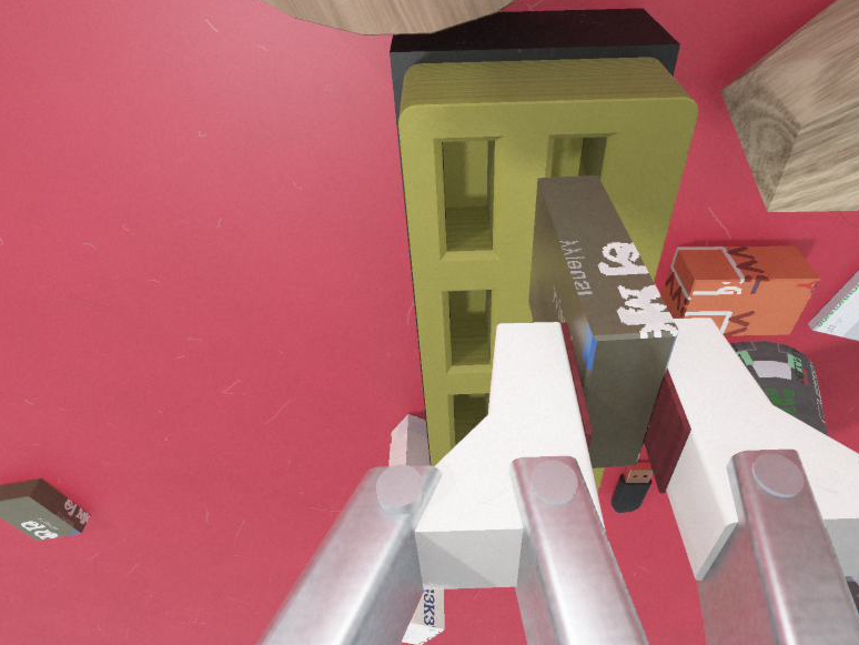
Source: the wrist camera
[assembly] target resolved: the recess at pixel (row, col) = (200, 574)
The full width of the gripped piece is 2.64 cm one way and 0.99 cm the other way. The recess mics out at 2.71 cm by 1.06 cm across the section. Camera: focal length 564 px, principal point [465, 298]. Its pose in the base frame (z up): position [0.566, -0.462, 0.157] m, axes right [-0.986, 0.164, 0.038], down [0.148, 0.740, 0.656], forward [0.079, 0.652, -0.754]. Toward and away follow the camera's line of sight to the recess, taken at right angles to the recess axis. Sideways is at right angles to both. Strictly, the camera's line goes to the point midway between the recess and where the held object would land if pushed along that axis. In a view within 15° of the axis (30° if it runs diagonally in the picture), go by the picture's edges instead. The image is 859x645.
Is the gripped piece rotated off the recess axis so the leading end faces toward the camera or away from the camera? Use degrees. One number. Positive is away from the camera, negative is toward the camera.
0
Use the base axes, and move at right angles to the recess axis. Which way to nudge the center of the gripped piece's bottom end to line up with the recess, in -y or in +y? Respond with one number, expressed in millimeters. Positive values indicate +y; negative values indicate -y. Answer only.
6
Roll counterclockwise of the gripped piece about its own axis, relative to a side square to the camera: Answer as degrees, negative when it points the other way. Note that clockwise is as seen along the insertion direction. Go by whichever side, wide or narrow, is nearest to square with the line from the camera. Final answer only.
-21
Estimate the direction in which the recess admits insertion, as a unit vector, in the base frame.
[0.00, 0.00, -1.00]
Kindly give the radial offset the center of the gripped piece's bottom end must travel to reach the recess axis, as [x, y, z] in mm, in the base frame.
[-6.6, 6.2, 0.0]
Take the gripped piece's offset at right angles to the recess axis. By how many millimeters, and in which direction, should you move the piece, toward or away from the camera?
7 mm away from the camera
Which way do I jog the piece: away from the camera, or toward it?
away
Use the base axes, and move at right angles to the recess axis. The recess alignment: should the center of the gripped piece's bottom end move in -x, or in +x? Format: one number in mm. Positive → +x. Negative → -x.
-7
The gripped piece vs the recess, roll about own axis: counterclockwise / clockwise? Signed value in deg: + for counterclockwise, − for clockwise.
0
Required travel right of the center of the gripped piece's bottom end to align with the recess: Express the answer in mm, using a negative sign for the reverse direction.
5
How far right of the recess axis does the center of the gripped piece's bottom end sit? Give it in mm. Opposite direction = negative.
-5
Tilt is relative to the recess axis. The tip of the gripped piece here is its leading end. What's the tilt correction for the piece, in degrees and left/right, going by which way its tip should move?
2° right
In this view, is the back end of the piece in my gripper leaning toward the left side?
No
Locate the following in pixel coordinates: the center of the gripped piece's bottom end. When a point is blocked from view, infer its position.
[559, 242]
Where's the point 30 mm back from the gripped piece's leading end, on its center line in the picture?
[602, 364]
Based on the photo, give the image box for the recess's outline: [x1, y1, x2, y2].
[545, 140, 609, 252]
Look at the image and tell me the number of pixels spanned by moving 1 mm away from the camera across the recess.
3.9
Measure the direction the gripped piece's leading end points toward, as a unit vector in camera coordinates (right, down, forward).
[-0.07, -0.64, 0.76]
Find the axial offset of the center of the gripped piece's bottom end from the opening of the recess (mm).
22 mm
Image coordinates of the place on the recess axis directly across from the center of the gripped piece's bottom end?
[597, 263]
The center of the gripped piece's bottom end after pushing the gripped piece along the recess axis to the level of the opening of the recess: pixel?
[542, 180]
